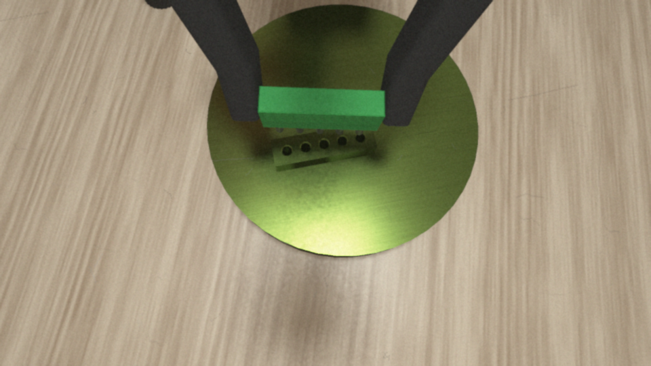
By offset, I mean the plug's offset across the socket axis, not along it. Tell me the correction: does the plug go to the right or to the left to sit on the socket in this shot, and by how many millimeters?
To the right, 2 millimeters
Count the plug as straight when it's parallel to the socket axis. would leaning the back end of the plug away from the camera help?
yes
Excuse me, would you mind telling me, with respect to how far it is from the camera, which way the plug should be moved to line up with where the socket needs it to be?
Nearer the camera
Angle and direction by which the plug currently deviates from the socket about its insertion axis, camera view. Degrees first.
12° clockwise
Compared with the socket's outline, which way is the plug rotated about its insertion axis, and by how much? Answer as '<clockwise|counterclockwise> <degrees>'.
clockwise 12
